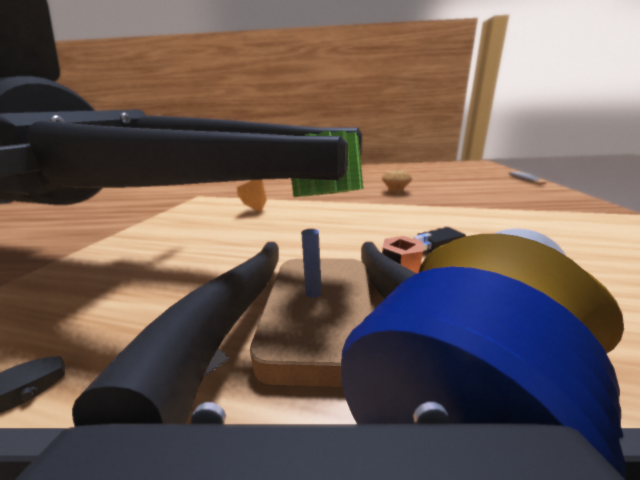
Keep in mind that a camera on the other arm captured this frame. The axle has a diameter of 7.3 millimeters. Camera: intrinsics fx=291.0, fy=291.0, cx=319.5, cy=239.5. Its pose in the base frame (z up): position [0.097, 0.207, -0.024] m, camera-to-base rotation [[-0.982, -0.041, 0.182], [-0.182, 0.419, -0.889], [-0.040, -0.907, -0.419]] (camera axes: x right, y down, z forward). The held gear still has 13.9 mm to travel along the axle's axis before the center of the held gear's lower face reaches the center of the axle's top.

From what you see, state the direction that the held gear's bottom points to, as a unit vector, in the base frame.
[-0.13, 0.29, -0.95]
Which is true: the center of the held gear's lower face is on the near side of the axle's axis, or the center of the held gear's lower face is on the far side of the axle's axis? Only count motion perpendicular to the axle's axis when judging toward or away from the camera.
far side
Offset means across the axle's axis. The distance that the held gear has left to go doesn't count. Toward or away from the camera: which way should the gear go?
Toward the camera
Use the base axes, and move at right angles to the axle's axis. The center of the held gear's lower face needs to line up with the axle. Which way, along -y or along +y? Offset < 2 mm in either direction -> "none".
+y
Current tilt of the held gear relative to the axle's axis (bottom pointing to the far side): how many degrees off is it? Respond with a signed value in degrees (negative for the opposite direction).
-18
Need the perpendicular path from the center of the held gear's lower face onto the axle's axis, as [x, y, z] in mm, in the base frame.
[6.6, 8.2, 0.0]
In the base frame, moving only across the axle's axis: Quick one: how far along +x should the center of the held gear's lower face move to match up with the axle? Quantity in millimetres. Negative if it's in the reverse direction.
6.6
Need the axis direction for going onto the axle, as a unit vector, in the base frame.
[0.00, 0.00, -1.00]
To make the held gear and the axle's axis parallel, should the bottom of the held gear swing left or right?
left
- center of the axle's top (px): (310, 231)
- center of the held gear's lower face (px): (328, 193)
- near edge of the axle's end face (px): (309, 235)
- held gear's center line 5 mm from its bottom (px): (326, 180)
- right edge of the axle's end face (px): (319, 231)
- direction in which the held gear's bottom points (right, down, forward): [0.11, 0.99, 0.12]
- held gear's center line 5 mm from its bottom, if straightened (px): (327, 181)
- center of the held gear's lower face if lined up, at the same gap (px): (308, 198)
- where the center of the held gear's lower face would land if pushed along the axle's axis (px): (329, 224)
